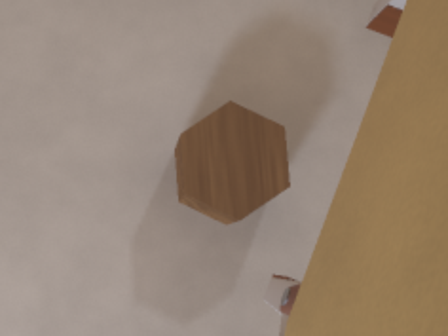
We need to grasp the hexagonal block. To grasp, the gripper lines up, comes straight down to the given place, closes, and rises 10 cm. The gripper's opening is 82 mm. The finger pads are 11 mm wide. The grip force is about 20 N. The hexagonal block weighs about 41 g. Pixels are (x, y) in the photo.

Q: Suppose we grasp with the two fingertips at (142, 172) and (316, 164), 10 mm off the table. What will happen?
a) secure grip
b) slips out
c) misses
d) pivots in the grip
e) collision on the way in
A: a
